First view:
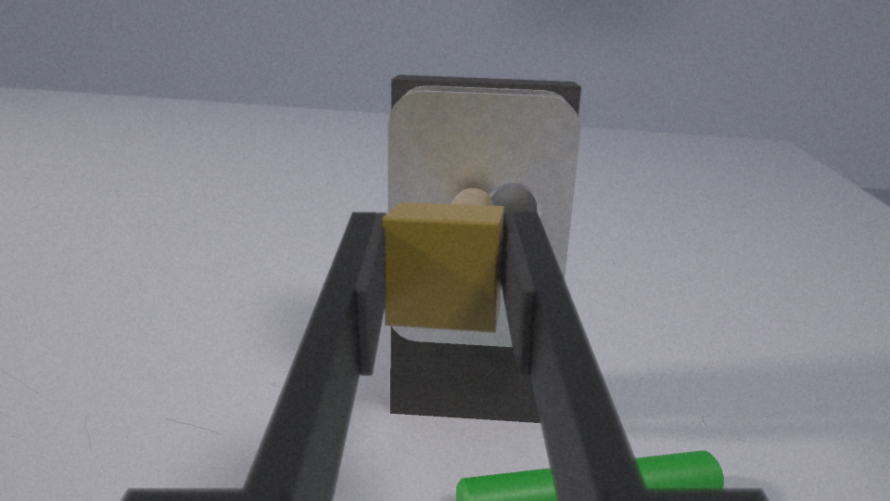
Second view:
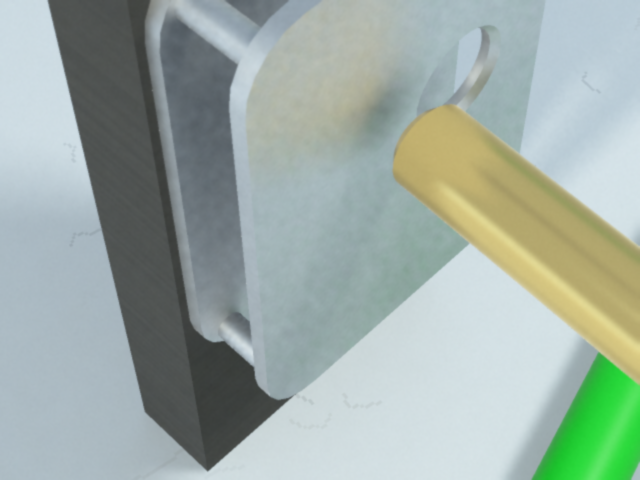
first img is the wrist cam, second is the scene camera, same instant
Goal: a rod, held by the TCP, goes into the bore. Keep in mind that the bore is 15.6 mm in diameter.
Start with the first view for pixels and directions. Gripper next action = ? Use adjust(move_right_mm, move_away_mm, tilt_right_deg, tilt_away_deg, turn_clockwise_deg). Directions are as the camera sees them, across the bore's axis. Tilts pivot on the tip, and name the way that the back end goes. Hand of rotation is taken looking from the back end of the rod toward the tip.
adjust(12.3, 2.4, 5, 4, 0)
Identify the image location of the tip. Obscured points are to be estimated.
[473, 208]
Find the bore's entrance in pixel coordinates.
[512, 210]
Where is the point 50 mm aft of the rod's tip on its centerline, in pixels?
[451, 252]
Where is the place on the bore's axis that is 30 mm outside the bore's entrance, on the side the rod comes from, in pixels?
[516, 241]
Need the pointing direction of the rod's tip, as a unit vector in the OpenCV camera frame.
[0.15, -0.27, 0.95]
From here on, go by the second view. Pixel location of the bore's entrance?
[459, 80]
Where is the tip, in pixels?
[420, 139]
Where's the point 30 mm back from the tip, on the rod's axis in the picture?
[583, 269]
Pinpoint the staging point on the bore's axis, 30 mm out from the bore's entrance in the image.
[628, 200]
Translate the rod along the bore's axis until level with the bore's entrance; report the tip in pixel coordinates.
[399, 123]
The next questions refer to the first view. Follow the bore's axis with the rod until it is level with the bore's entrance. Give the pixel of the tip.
[473, 204]
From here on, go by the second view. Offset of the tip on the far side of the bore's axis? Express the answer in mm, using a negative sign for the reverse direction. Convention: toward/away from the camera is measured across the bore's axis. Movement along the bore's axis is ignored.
-8.0
